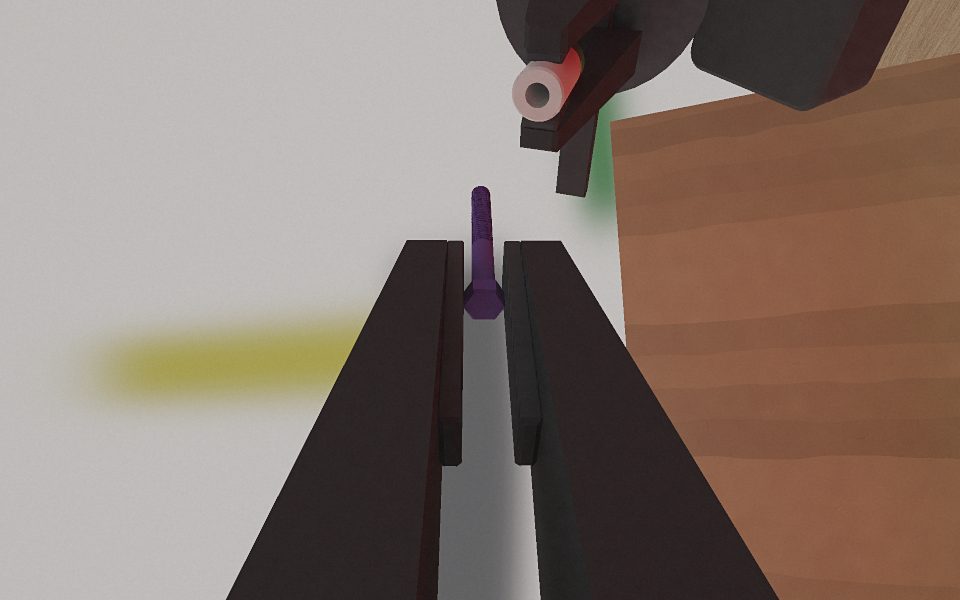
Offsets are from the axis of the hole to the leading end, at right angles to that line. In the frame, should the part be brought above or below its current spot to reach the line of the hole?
Above

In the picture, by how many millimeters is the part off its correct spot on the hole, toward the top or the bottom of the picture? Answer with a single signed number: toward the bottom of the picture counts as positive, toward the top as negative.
+7.9 mm

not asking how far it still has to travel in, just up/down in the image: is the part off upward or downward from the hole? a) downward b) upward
a

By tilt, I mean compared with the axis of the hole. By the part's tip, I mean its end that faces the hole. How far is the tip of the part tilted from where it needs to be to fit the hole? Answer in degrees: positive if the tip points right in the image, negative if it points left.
-18°

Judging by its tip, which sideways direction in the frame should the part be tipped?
Right

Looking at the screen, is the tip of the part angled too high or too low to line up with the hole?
Too high

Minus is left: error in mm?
-2.9 mm

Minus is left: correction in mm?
2.9 mm

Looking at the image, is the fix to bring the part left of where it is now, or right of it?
The fix is to bring it right.
